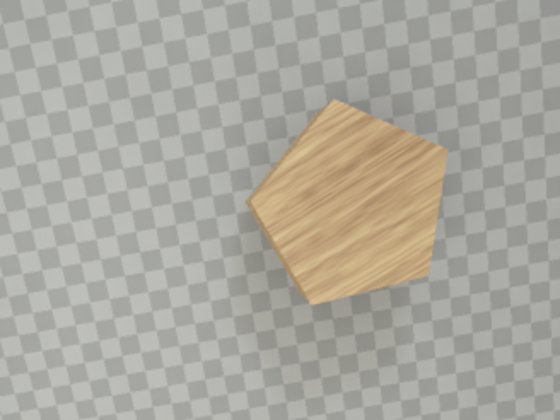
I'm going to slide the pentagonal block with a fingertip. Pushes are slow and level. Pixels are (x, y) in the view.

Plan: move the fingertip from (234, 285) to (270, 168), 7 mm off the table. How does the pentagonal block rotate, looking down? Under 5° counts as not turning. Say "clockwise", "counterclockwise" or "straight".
clockwise
